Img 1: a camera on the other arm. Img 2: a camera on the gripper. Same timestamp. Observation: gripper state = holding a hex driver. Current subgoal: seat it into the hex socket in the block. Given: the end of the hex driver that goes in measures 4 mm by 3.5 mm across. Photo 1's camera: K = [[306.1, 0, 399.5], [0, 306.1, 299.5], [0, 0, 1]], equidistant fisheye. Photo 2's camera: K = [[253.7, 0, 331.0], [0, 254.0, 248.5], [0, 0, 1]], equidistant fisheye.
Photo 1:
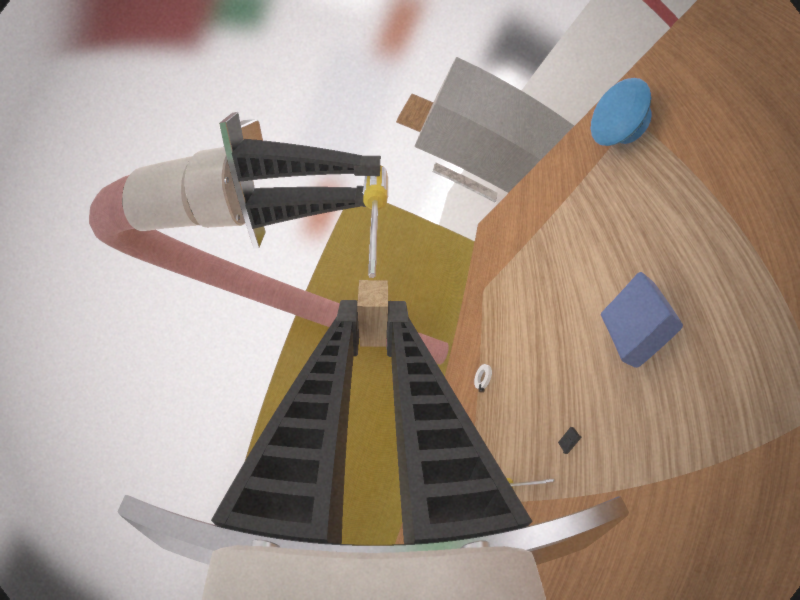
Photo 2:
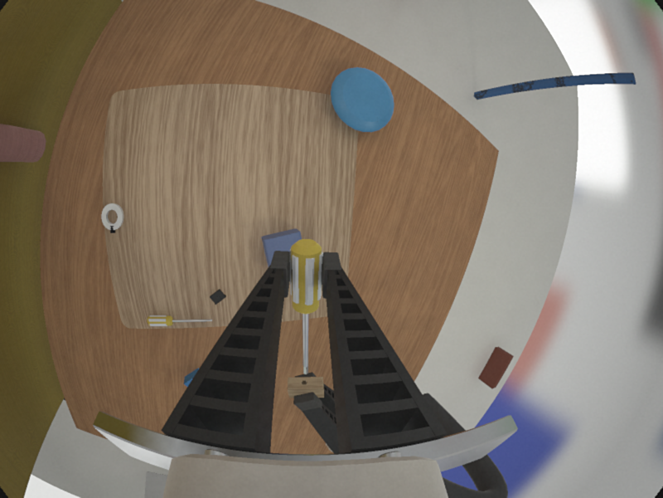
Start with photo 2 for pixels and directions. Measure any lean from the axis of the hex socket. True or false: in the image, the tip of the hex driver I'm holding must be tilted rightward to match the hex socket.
True

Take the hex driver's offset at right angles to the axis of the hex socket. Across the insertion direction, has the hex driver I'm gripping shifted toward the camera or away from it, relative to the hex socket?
It has shifted toward the camera.

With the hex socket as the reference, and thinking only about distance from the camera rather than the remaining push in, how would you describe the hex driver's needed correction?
Further from the camera

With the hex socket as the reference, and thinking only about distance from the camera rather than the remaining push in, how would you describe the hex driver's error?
Closer to the camera than the target

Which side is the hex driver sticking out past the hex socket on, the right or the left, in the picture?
right

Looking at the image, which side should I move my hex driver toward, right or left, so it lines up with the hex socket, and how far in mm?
Left, 2.2 mm
